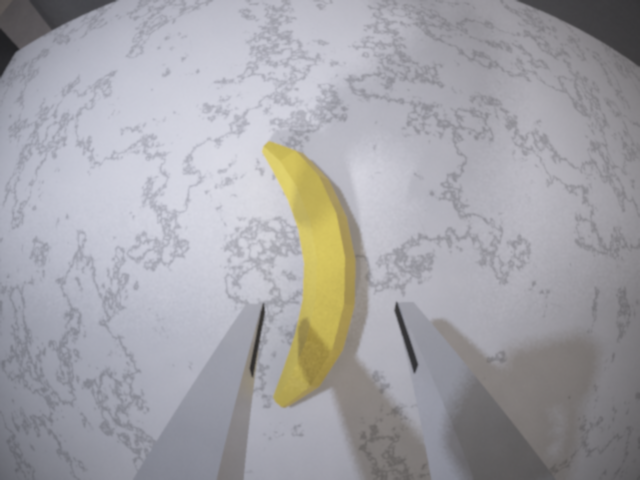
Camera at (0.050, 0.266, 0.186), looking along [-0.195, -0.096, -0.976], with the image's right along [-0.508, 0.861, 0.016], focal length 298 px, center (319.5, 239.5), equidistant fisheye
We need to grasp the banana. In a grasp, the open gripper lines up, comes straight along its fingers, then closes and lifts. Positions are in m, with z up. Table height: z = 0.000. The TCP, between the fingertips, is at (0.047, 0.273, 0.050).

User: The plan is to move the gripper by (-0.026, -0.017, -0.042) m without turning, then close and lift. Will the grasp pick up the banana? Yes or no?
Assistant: Yes

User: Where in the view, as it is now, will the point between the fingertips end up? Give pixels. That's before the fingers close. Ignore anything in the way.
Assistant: (323, 255)

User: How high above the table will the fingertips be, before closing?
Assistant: 0.008 m
